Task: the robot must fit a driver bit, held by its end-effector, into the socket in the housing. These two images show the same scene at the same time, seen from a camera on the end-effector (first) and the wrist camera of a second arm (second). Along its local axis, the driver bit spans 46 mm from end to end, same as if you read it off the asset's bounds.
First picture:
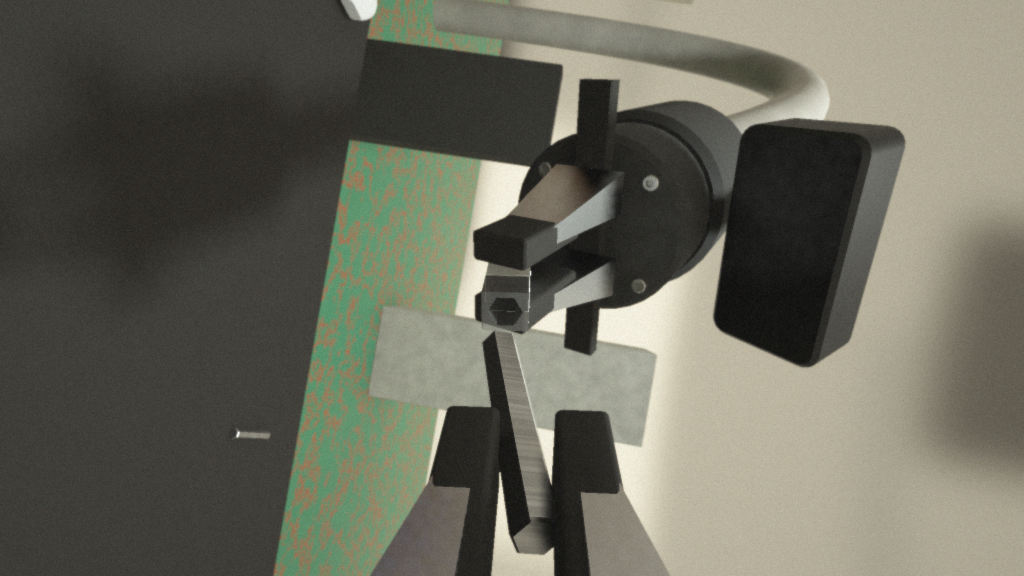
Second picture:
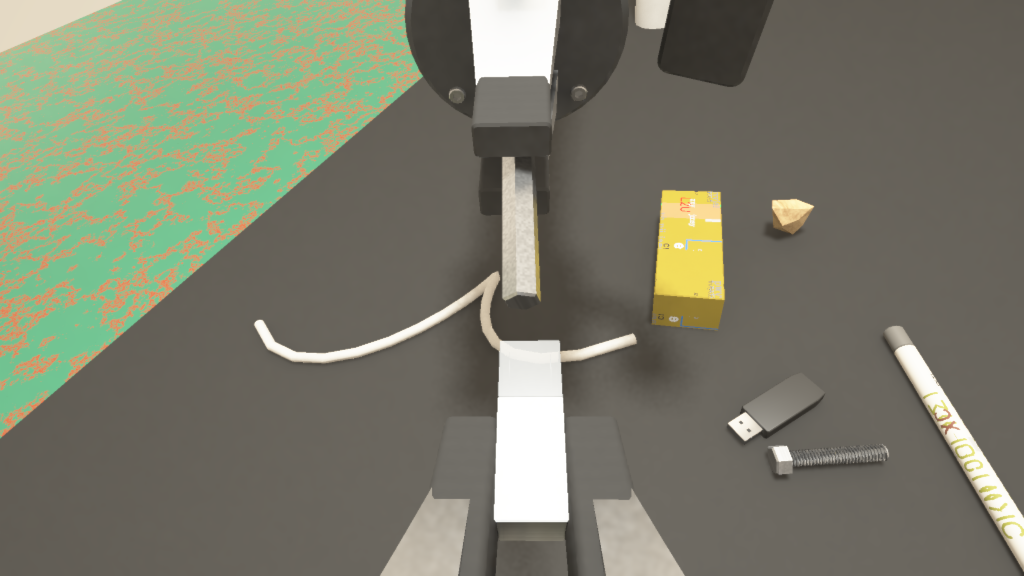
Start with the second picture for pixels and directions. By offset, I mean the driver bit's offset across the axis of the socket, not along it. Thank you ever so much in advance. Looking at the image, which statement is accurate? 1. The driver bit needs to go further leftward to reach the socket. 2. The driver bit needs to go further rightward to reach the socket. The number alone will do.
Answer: 2
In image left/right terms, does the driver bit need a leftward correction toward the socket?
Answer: No
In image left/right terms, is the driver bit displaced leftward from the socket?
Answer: Yes
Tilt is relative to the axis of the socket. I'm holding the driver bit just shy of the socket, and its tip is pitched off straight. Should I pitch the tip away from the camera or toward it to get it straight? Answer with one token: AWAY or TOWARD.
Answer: TOWARD
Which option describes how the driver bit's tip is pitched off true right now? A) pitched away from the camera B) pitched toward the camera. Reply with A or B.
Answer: A
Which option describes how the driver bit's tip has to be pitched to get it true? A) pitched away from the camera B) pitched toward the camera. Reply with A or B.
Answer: B
